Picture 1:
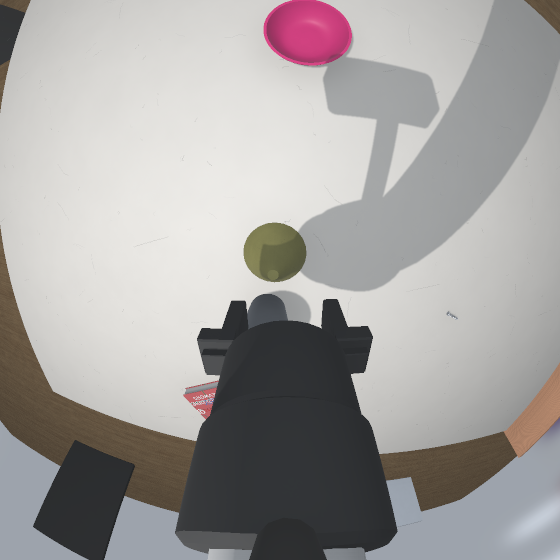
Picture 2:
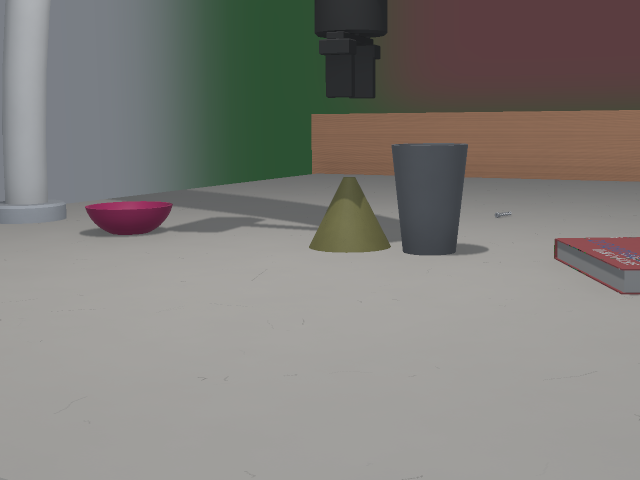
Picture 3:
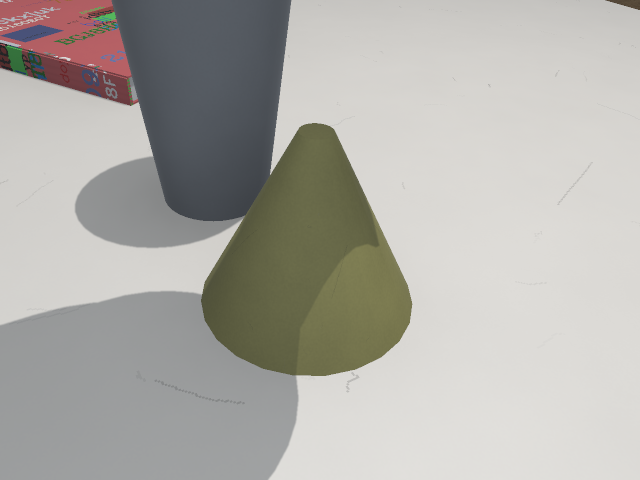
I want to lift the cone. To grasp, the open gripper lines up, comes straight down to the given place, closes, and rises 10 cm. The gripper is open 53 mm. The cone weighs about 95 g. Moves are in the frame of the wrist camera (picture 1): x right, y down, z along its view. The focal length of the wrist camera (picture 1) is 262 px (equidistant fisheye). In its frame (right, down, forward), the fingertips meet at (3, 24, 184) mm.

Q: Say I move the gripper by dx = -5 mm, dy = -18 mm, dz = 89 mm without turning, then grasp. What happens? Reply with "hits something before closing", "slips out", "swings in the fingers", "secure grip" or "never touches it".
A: slips out
